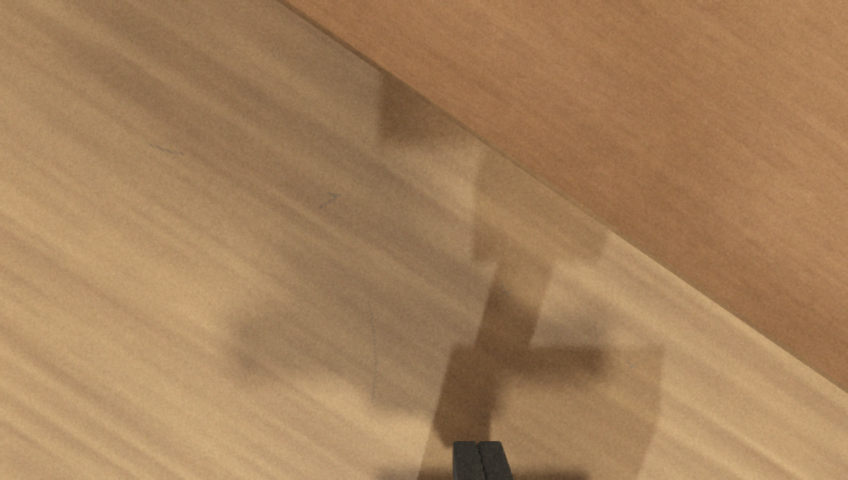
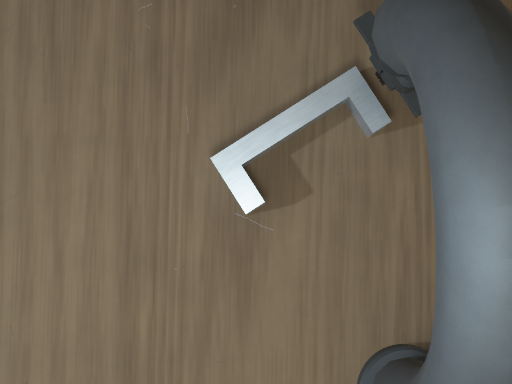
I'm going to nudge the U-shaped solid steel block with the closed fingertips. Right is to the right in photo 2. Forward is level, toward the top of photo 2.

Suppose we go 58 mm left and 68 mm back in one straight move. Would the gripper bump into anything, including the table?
Yes
